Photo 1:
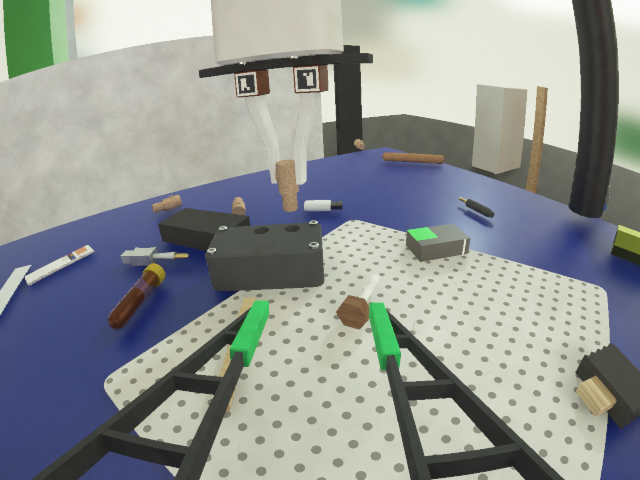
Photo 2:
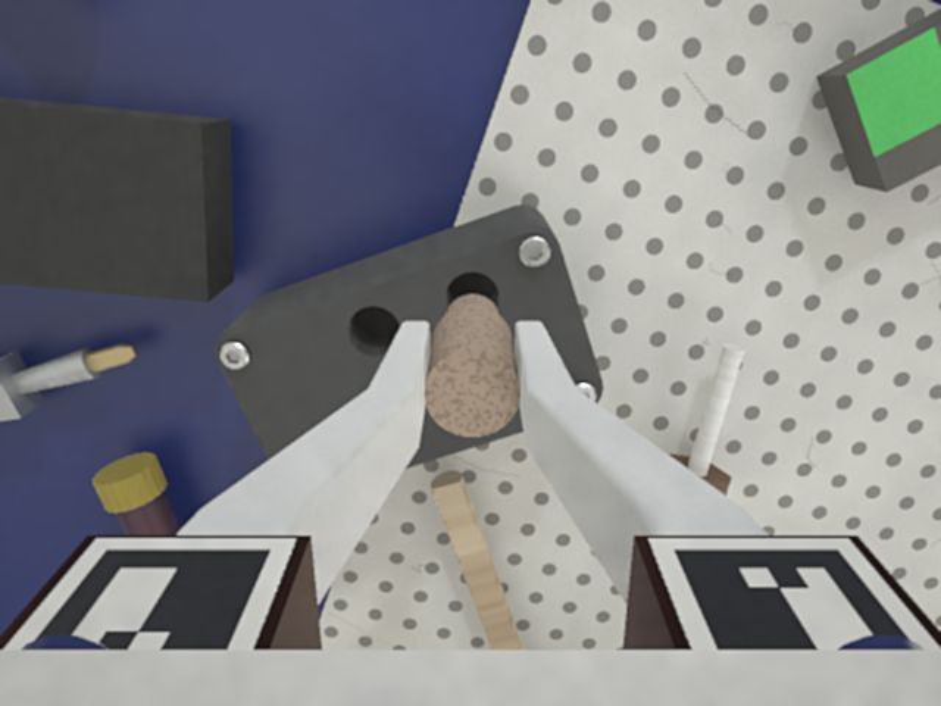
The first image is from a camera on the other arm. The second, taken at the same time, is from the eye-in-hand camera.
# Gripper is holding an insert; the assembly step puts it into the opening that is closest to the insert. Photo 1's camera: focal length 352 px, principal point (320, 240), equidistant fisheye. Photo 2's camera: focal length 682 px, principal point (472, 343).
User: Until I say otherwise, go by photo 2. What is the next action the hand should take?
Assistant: It's lined up and straight, so guide it straight in.
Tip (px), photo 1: (290, 209)
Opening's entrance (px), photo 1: (292, 228)
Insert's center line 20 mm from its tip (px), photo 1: (288, 182)
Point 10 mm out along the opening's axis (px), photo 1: (291, 216)
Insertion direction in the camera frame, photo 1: [0.05, 0.89, 0.46]
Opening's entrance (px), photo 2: (472, 298)
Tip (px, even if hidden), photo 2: (472, 319)
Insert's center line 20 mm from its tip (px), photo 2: (472, 357)
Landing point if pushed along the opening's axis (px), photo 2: (472, 297)
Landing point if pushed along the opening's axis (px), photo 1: (292, 228)
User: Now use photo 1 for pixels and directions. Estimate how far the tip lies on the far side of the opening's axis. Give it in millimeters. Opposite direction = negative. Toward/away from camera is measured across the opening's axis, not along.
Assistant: 0.2
